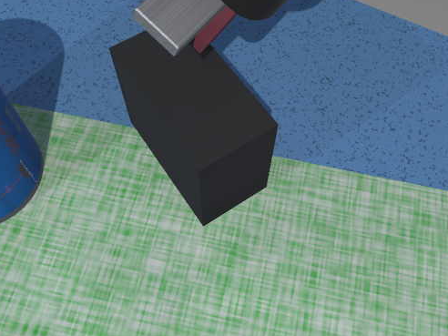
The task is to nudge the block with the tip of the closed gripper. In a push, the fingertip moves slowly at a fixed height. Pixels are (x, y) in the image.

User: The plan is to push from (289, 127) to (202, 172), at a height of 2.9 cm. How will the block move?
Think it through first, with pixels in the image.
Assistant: In the image, it goes mostly left.
The center of mass is at (193, 122). Projected to the push's height, it's at (194, 129).
The push's line passes below the center of mass.
Pushing left, below the center of mass, turns it clockwise.
Answer: It slides, and turns clockwise by about 40° (seen from above).
